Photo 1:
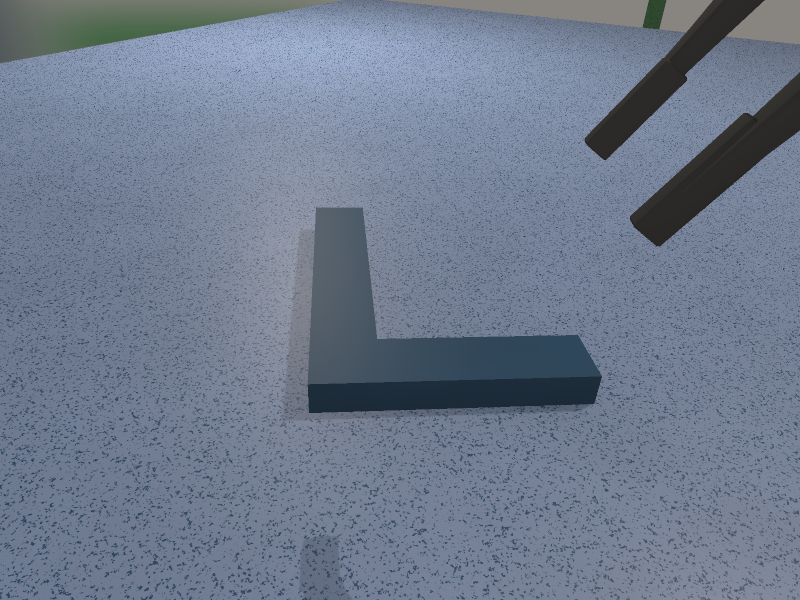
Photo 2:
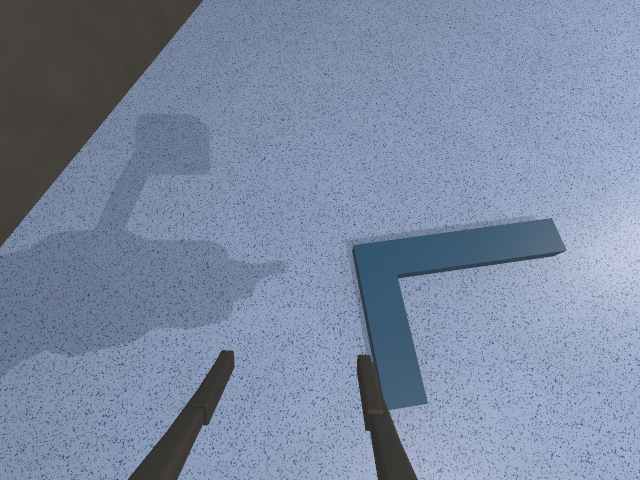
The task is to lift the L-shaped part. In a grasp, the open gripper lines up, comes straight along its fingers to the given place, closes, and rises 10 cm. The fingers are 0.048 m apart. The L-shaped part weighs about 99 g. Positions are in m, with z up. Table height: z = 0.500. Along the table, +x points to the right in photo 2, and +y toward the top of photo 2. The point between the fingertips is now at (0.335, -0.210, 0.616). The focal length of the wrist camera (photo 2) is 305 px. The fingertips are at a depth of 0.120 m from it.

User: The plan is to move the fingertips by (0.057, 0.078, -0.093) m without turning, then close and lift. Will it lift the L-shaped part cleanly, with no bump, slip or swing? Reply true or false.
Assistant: false
